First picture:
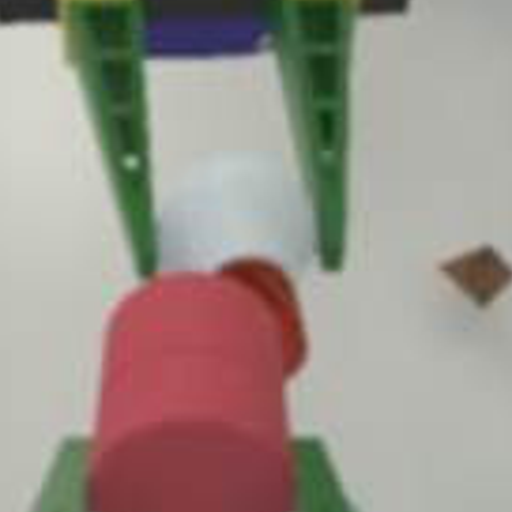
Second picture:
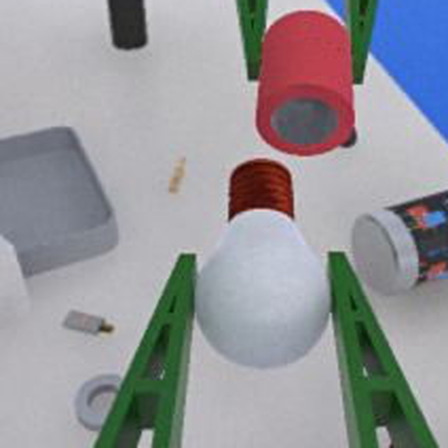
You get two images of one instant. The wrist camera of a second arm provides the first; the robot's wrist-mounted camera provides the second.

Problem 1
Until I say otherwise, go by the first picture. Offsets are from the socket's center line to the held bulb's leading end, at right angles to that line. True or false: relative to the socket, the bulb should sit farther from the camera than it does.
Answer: False
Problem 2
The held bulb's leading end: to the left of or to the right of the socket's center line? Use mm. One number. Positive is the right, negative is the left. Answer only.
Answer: +10.3
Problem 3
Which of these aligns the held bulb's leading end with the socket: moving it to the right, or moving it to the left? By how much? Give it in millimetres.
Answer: left, 10.3 mm
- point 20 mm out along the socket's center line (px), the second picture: [303, 180]
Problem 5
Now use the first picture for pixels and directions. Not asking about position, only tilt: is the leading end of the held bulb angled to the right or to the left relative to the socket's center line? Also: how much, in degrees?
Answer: right, 4.1 degrees
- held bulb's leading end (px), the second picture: [260, 178]
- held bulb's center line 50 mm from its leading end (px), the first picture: [228, 202]
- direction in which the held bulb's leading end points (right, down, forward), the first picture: [0.07, 0.61, -0.79]
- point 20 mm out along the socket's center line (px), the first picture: [191, 272]
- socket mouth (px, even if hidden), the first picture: [191, 345]
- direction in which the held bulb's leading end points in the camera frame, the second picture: [0.00, -0.77, 0.64]
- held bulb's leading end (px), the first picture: [259, 354]
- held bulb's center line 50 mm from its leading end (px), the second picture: [263, 357]
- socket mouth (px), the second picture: [304, 122]
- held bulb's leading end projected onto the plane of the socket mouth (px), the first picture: [262, 398]
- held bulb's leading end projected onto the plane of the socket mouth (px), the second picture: [263, 147]
